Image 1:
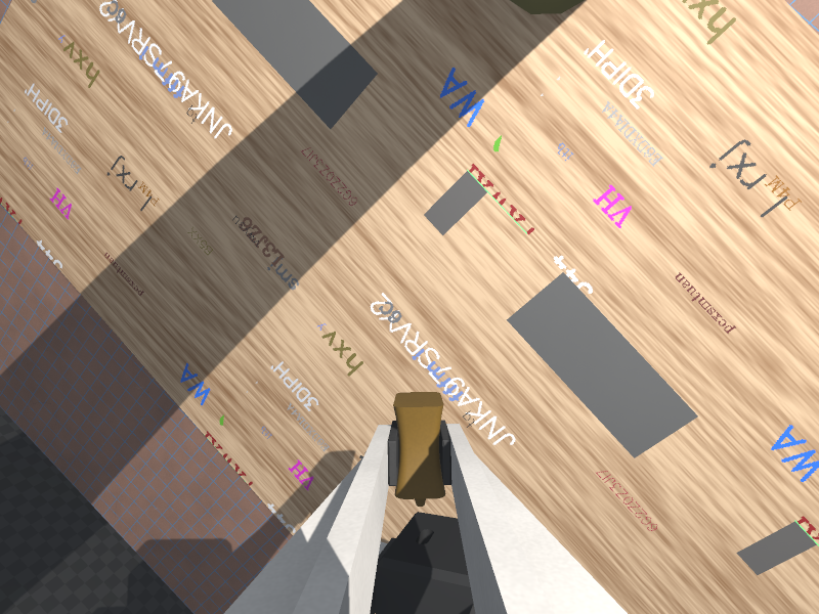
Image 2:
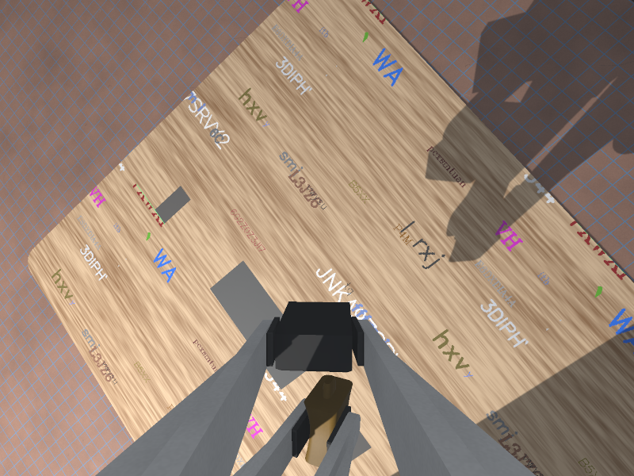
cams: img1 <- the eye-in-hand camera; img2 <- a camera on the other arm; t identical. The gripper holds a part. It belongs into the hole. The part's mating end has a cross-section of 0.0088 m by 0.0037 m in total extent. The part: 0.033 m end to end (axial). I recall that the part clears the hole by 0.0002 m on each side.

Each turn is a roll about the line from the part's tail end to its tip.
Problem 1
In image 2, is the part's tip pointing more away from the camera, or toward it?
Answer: toward
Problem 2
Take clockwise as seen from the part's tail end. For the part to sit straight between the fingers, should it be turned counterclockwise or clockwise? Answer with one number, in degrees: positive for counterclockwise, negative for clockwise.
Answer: 0.0
